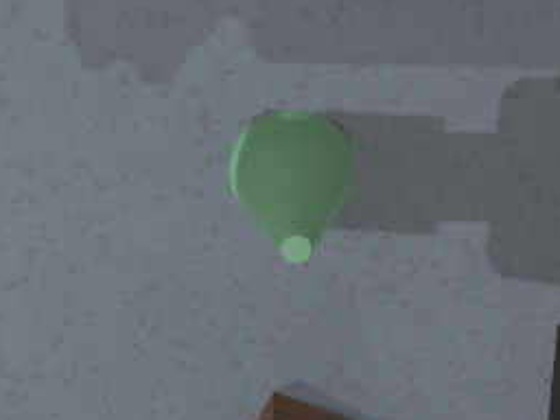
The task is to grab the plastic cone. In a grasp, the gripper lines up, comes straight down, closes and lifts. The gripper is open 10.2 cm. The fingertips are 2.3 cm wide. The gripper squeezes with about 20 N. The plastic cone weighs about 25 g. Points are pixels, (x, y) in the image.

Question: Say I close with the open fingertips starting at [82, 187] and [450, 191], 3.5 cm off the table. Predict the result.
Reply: It's held firmly, and lifts cleanly.
